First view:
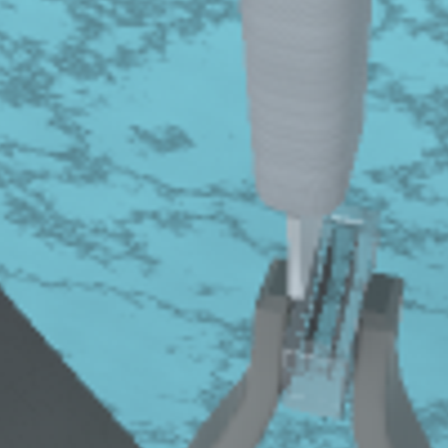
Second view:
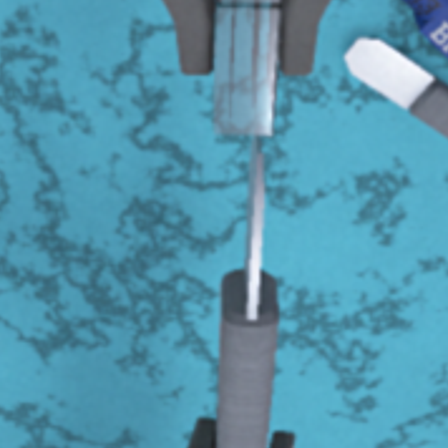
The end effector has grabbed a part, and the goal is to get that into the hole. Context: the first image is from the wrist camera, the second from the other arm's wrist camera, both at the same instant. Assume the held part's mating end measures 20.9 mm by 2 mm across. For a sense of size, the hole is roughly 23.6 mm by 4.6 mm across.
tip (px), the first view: (310, 259)
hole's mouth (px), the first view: (332, 279)
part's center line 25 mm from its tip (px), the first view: (310, 201)
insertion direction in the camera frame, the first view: [0.03, 0.51, 0.86]
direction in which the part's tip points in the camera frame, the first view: [0.03, 0.51, 0.86]
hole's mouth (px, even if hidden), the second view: (241, 99)
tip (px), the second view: (258, 140)
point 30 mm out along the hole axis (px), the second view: (236, 218)
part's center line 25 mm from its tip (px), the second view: (253, 235)
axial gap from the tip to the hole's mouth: 9 mm
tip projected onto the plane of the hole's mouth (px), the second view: (260, 101)
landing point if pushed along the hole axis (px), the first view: (310, 278)
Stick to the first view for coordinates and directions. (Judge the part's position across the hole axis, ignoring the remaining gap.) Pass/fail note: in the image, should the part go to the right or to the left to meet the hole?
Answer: To the right
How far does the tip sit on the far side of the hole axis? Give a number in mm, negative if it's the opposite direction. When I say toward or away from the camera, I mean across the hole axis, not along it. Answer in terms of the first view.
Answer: 0
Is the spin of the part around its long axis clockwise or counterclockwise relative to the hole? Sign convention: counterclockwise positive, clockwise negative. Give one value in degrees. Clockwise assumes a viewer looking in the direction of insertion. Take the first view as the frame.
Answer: -1
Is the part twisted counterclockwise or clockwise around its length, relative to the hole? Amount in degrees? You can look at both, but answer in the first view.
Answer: 1° clockwise
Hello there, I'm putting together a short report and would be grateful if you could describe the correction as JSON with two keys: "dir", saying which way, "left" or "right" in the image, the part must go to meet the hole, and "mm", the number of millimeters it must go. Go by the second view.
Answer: {"dir": "left", "mm": 4}
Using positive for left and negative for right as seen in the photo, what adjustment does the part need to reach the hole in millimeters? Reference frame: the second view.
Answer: +4 mm
